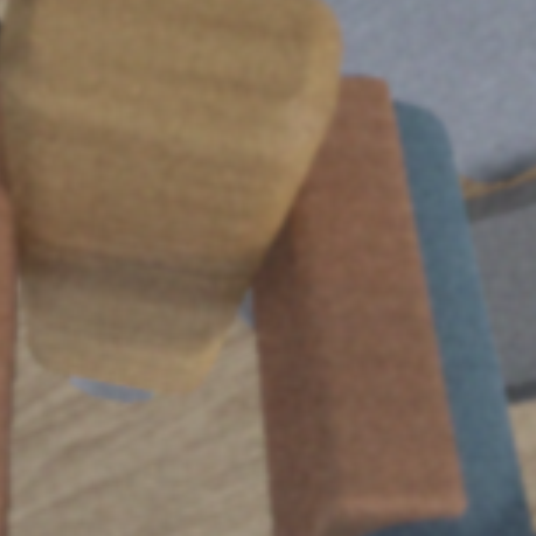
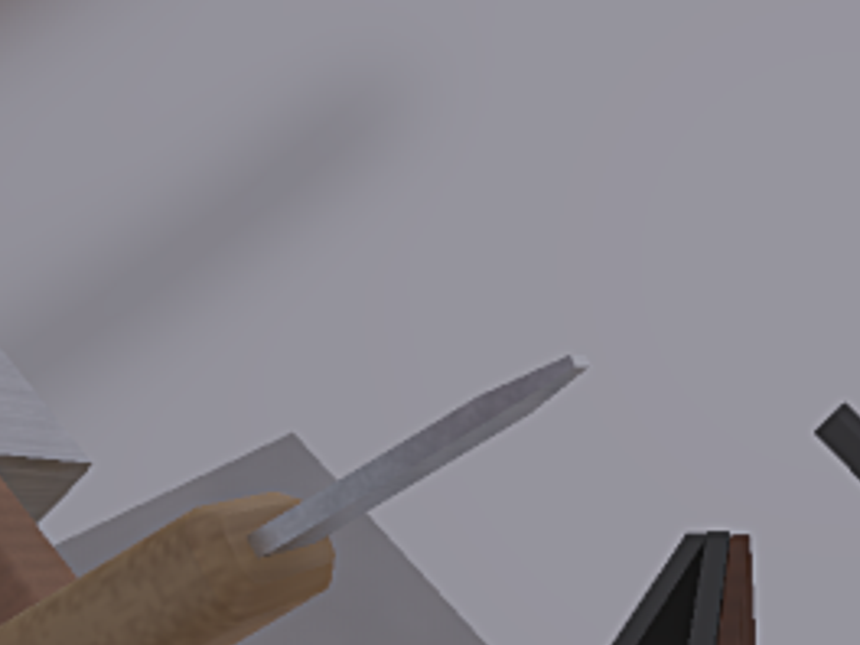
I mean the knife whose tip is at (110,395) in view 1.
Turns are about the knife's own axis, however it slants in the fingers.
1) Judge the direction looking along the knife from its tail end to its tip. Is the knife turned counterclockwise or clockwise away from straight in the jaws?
clockwise
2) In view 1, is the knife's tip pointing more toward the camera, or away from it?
away
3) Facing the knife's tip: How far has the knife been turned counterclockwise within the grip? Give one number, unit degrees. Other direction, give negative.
10
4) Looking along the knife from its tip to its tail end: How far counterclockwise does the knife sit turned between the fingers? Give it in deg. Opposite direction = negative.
10
